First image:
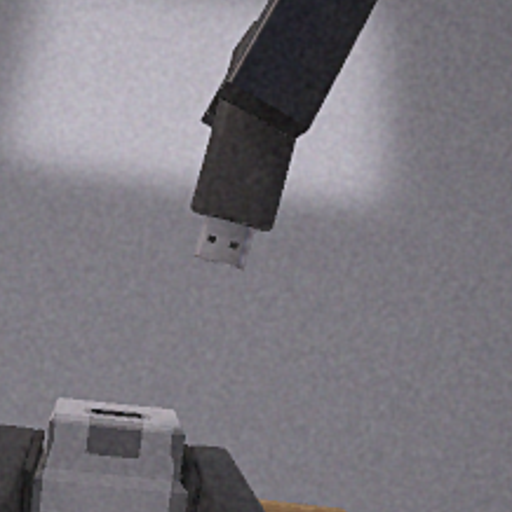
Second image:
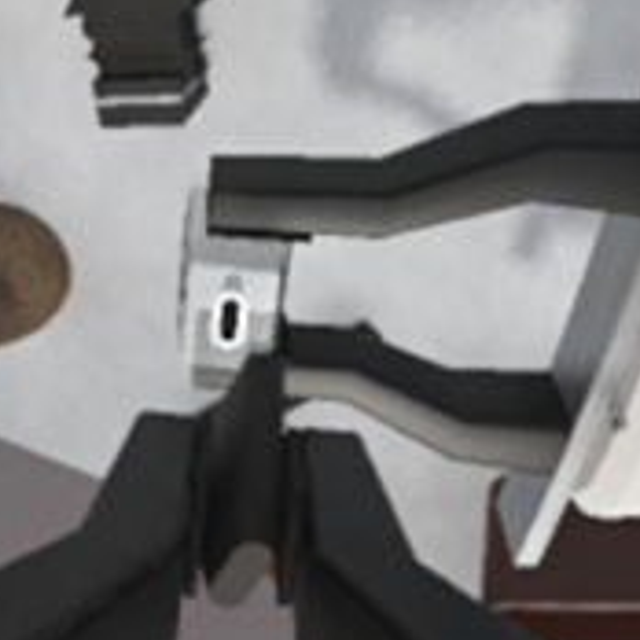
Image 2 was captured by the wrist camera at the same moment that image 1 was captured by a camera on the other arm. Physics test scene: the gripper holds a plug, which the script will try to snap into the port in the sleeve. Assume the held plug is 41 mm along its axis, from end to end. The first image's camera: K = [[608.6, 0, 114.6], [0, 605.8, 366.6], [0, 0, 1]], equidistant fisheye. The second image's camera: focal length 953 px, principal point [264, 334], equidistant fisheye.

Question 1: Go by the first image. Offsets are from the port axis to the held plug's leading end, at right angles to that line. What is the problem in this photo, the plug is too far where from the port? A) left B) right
B
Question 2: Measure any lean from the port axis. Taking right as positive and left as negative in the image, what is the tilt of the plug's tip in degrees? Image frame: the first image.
-9.0°
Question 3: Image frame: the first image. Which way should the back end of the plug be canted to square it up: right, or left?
It should be canted left.
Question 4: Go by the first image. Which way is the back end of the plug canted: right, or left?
It's canted right.
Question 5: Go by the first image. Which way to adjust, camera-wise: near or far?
Far.
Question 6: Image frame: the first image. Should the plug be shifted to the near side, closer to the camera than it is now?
No
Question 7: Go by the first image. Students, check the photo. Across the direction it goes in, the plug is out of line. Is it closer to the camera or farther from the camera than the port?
Closer
